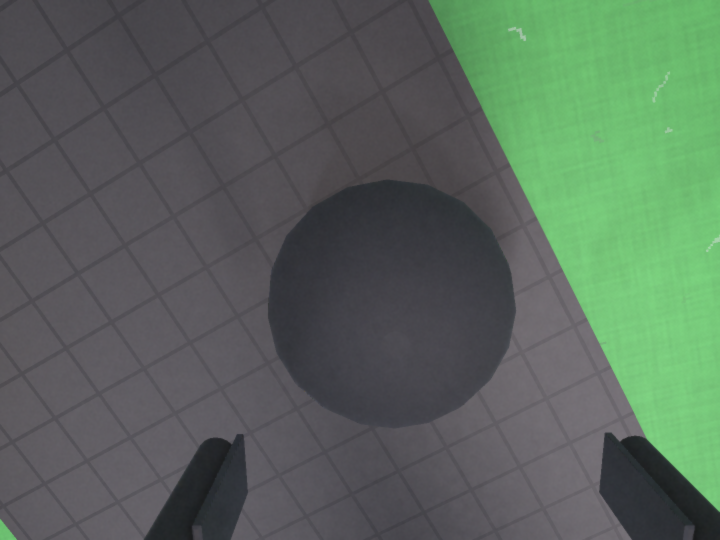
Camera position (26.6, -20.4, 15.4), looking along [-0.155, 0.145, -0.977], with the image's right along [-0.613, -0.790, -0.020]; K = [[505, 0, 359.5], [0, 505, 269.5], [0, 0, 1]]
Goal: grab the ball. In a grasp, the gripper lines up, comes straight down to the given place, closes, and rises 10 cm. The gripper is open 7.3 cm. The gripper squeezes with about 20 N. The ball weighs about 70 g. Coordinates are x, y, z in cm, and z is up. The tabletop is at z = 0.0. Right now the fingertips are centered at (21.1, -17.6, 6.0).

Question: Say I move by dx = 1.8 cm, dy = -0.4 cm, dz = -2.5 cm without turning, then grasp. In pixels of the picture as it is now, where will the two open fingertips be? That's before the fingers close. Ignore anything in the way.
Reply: (237, 344) and (531, 341)

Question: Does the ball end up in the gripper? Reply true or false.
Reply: true

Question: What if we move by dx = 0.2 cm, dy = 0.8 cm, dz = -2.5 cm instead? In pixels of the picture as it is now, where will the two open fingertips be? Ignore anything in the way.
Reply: (240, 417) and (526, 416)

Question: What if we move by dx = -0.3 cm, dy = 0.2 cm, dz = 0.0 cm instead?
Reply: (251, 479) and (603, 478)

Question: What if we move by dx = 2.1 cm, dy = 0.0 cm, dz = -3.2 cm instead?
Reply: (223, 336) and (503, 333)
